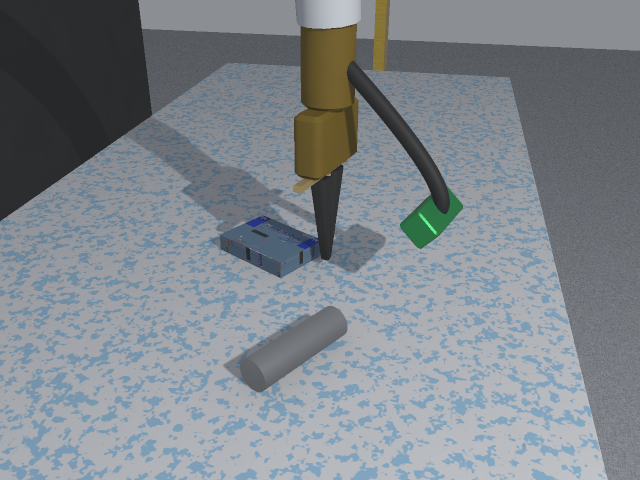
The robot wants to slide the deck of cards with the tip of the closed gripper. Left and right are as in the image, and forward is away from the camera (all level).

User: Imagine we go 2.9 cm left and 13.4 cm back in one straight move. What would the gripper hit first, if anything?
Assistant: The steel rod
